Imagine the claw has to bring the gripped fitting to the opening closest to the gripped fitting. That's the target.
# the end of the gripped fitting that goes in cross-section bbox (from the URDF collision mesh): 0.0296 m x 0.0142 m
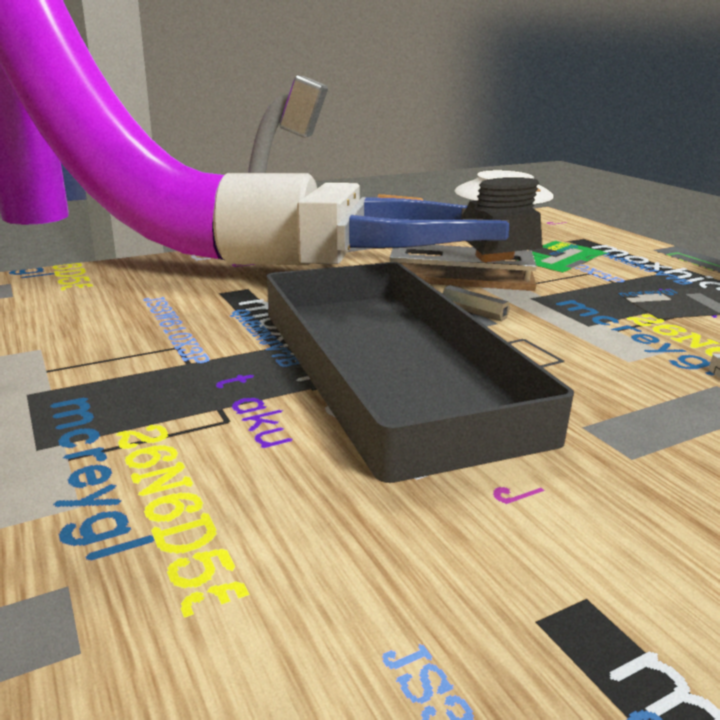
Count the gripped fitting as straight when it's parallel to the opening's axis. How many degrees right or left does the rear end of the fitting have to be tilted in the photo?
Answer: 5° left.
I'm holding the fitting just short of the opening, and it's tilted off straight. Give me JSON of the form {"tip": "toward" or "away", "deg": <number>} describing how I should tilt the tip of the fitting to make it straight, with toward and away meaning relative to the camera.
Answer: {"tip": "toward", "deg": 7}
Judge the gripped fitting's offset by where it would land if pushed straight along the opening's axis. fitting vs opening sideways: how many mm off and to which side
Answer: 6 mm, left
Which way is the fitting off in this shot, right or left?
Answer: It's off to the left.
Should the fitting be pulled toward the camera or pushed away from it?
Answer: pushed
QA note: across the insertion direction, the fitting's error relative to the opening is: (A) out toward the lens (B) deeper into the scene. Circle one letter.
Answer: A
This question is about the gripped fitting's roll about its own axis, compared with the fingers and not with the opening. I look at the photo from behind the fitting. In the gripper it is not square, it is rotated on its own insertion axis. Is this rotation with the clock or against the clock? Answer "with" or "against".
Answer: against
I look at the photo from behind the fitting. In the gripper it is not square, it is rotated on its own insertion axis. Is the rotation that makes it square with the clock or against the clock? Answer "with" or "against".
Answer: with
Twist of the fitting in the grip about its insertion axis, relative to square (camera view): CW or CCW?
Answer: CCW
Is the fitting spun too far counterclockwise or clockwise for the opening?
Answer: Counterclockwise
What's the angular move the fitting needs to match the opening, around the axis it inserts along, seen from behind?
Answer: 31 degrees clockwise
